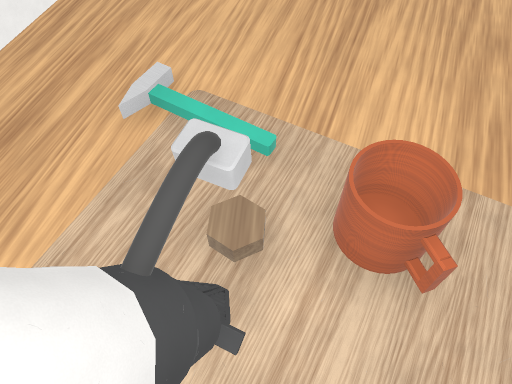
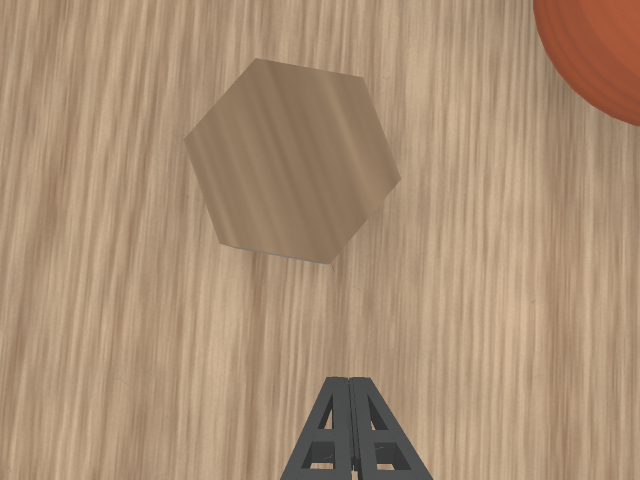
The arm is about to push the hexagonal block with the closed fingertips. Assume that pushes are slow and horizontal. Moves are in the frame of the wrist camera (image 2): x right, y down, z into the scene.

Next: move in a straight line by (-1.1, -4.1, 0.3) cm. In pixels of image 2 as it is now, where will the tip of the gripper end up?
(308, 234)

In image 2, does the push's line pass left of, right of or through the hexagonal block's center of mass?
Through it

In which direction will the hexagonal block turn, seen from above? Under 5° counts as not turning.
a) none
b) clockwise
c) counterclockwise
a

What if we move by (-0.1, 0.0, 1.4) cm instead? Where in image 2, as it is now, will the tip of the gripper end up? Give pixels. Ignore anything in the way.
(340, 369)
